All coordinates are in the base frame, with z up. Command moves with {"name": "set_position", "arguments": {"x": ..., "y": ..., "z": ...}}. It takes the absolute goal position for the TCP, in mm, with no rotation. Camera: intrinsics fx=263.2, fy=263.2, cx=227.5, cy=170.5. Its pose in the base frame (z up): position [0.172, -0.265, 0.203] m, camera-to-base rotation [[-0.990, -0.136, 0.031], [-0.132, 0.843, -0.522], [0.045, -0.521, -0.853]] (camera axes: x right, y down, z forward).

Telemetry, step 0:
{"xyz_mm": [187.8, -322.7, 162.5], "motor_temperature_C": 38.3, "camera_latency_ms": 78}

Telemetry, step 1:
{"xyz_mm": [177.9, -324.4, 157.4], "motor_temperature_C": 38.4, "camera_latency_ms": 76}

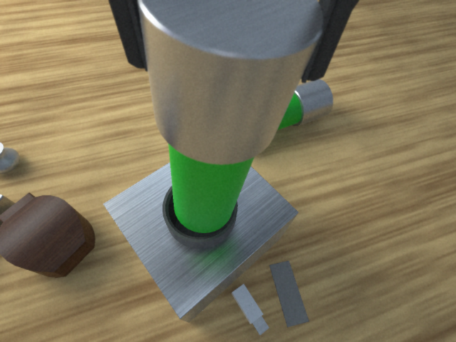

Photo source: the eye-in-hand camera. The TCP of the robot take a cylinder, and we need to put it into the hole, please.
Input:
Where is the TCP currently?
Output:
[177.9, -324.4, 157.4]
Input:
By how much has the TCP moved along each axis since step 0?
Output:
[-9.9, -1.7, -5.1]
